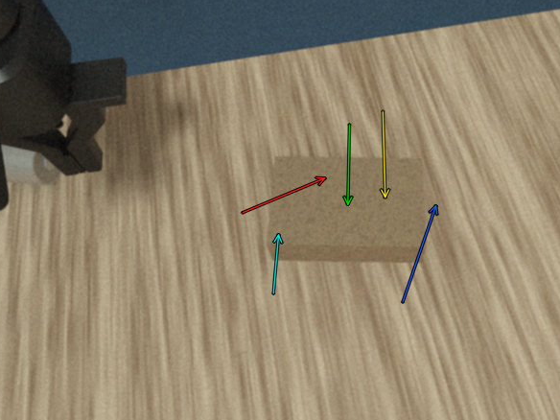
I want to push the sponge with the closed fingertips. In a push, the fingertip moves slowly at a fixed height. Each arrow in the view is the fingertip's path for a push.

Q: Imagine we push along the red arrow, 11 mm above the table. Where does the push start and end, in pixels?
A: From [242, 212] to [324, 178]

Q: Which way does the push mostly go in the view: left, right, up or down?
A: right

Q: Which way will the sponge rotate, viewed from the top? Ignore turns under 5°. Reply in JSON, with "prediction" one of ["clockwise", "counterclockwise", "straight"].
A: {"prediction": "clockwise"}
